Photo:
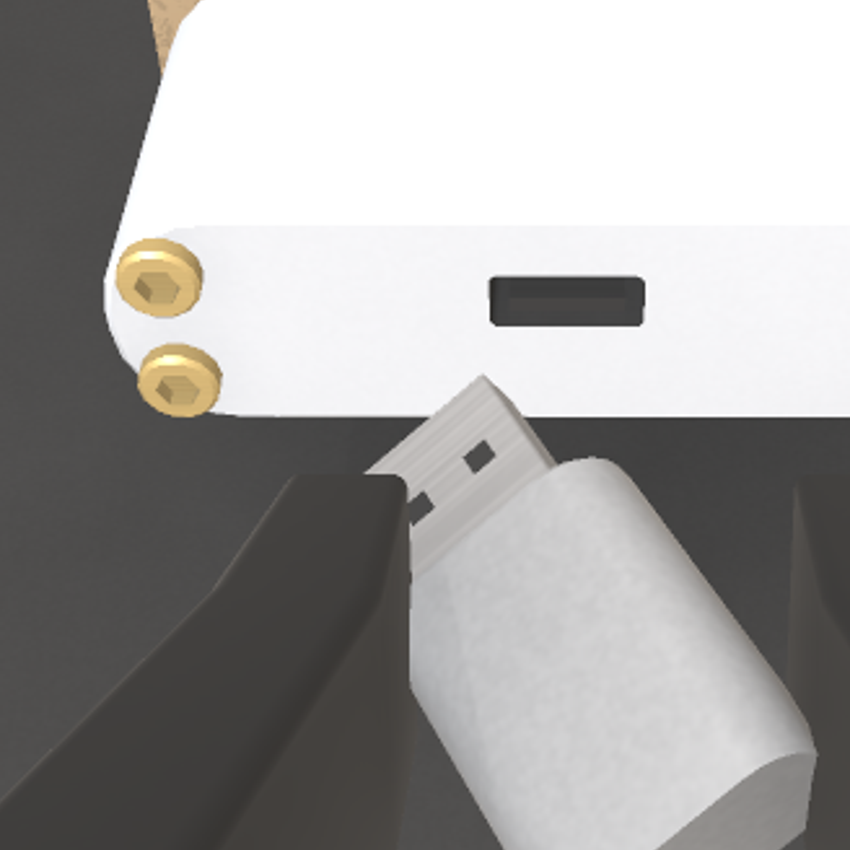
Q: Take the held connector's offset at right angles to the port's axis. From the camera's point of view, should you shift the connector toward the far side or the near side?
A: The far side
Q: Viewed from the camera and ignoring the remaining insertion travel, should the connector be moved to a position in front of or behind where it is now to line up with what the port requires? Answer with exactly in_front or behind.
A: behind
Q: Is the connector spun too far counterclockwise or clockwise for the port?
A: Counterclockwise
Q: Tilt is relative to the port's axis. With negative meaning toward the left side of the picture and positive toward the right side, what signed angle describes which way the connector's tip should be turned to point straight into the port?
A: +28°
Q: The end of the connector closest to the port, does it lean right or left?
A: It leans left.
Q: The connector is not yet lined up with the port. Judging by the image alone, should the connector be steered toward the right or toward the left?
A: Toward the right
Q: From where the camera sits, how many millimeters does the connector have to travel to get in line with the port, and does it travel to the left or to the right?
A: 9.5 mm, to the right
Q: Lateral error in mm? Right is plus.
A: -9.5 mm
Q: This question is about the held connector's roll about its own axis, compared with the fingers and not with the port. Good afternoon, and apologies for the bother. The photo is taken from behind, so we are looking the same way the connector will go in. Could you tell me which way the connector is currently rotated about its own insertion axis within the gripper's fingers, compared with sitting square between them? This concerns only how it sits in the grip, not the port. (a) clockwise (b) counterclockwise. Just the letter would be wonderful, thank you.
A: b
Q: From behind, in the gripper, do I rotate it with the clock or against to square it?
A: with
